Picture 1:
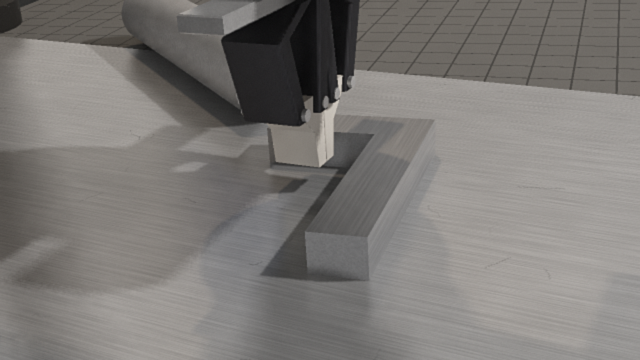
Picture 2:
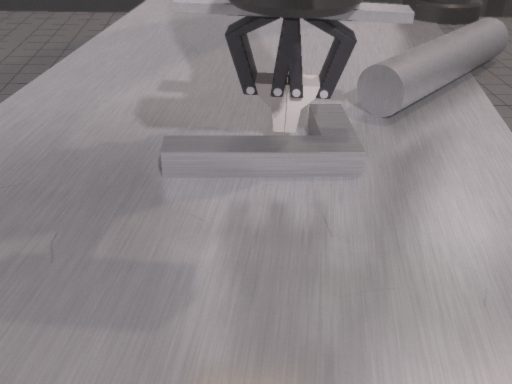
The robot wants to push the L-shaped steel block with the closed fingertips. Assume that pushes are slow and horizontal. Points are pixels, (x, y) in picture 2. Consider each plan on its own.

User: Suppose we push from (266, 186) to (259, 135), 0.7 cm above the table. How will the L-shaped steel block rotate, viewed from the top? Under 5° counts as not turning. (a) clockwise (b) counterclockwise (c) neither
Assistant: a

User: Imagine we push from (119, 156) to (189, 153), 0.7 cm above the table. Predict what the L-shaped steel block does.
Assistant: It slides along with almost no turn.

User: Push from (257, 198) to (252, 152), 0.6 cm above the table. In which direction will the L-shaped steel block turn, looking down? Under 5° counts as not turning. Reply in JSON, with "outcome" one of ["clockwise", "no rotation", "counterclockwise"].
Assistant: {"outcome": "clockwise"}

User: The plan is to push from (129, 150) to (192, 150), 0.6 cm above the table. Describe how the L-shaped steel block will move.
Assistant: It slides along with almost no turn.

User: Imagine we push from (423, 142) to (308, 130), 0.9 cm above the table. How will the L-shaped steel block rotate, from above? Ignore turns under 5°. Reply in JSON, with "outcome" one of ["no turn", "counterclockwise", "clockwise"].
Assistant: {"outcome": "counterclockwise"}

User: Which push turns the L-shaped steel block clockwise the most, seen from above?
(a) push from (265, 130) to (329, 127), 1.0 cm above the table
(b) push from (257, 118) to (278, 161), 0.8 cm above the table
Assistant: (a)

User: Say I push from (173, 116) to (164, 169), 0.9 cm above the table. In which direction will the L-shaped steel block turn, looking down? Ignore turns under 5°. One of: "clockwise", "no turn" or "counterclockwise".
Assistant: counterclockwise

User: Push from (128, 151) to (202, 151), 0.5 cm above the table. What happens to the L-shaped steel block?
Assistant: It slides along with almost no turn.
